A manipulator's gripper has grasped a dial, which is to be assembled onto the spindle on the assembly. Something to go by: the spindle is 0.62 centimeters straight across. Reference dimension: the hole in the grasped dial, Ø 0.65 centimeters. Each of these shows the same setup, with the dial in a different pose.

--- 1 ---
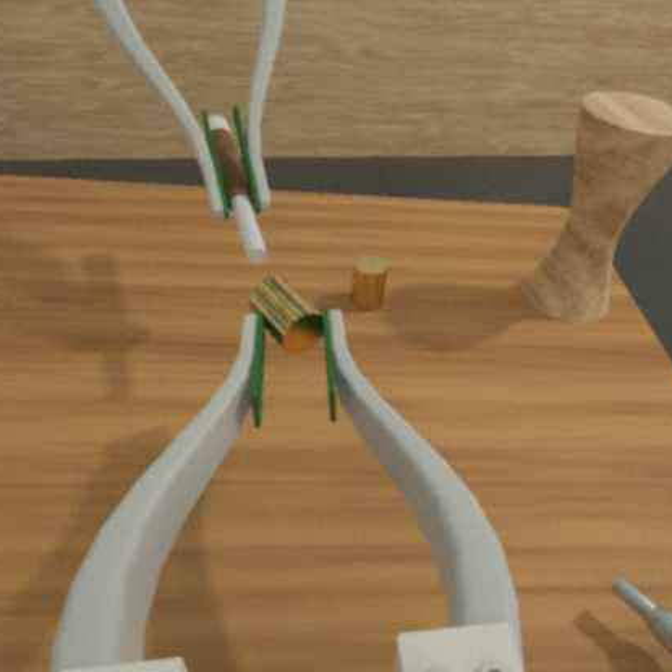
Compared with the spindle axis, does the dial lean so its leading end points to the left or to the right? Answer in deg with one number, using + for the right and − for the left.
-18

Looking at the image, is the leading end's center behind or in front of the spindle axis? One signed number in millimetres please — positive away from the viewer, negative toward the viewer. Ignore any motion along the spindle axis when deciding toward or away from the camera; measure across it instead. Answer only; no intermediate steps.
2.2

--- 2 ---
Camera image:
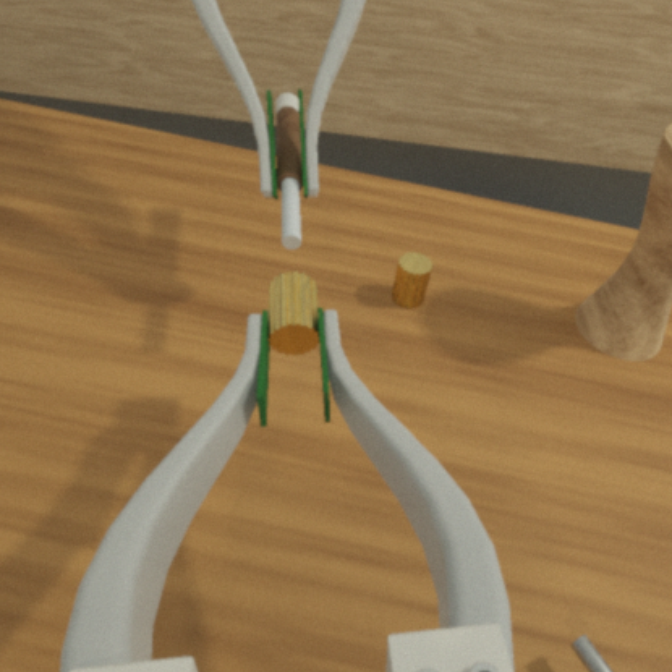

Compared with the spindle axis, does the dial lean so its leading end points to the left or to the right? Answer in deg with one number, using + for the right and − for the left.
0

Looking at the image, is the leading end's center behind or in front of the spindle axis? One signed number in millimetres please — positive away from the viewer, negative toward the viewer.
0.0

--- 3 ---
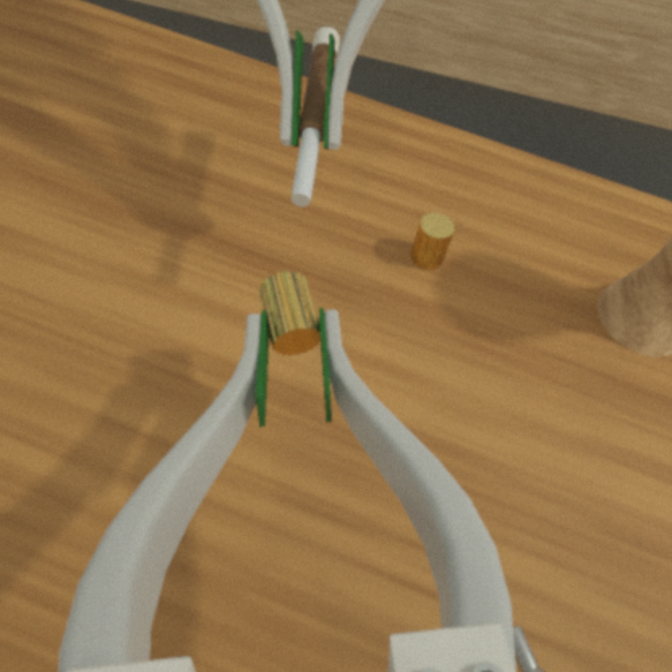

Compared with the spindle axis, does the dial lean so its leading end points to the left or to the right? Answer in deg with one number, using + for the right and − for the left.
-19

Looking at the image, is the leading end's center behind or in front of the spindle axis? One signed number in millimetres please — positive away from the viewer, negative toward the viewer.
5.3

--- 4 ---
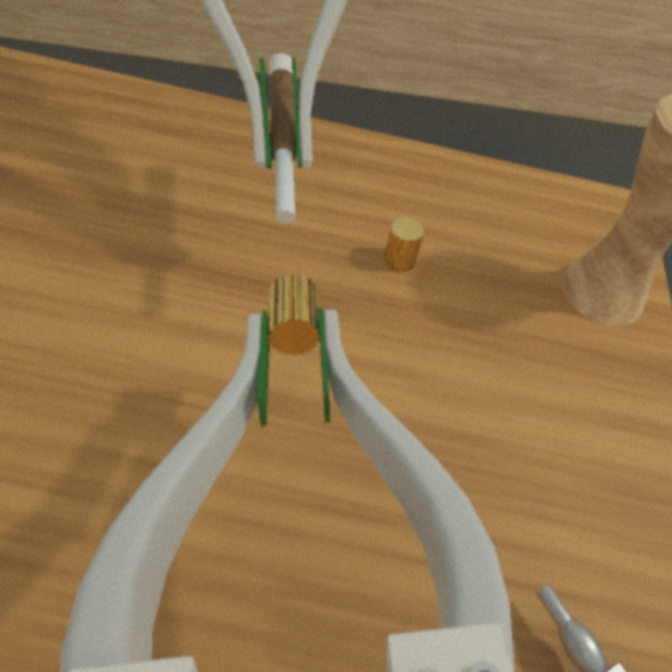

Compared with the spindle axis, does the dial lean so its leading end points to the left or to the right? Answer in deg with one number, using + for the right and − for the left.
1

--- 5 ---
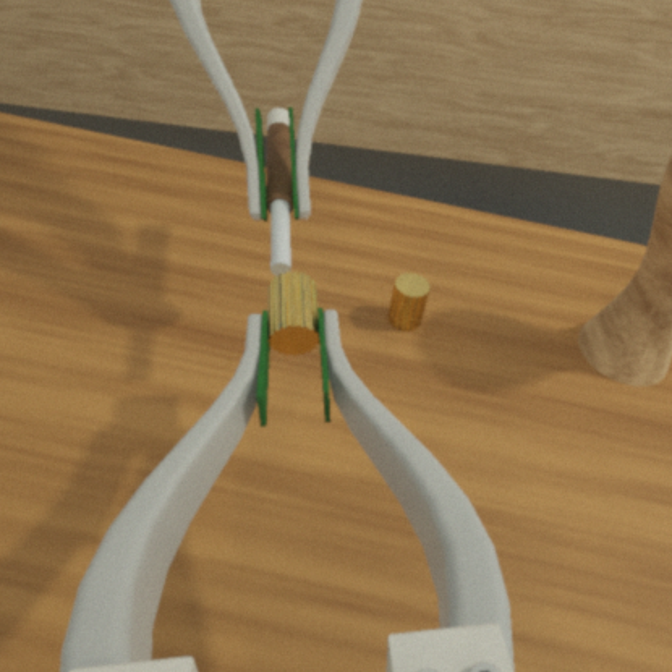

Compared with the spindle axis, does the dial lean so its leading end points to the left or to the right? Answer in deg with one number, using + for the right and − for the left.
0

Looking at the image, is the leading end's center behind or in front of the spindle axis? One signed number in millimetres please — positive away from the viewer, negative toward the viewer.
0.5

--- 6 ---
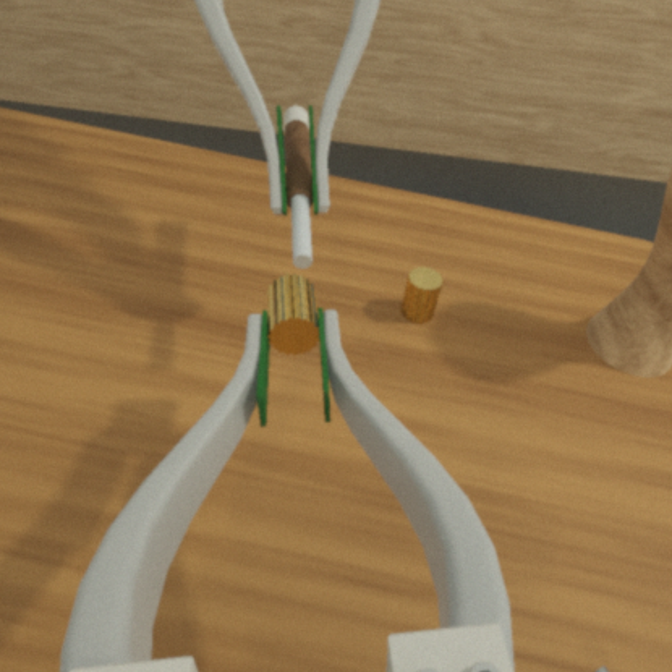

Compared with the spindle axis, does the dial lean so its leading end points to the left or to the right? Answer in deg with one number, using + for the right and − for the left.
-1

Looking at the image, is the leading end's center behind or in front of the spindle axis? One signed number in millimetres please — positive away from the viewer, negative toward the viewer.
0.4

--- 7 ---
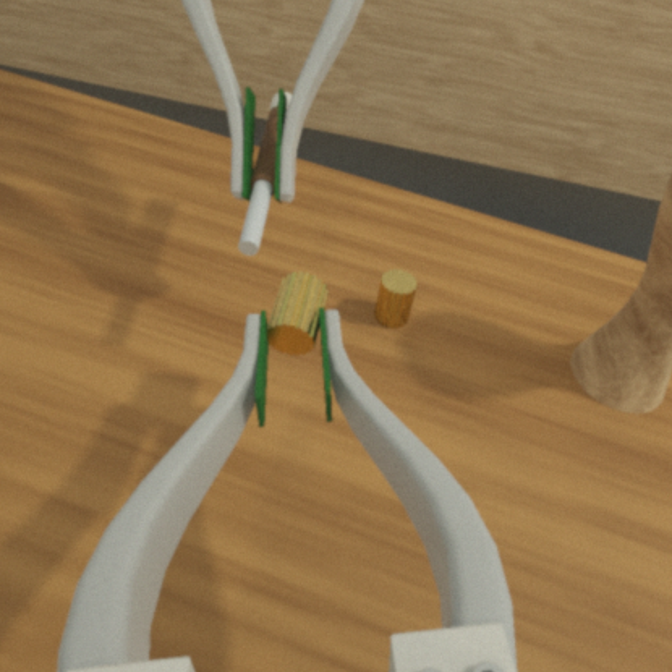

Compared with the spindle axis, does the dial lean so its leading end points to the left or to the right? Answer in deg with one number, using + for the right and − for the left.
6

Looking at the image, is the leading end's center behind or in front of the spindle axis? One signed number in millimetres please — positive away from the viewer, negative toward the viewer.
1.2

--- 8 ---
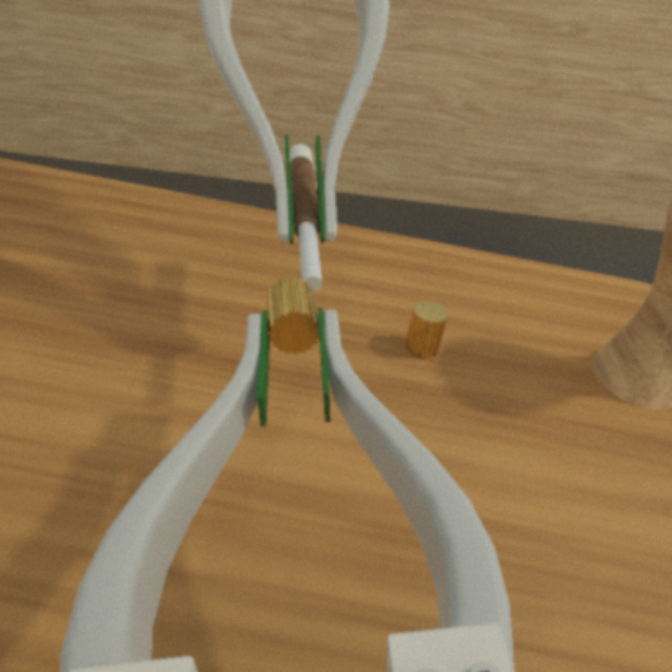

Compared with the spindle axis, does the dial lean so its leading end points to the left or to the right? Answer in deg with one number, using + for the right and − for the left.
-2

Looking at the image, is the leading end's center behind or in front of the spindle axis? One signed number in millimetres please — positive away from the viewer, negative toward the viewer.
0.6
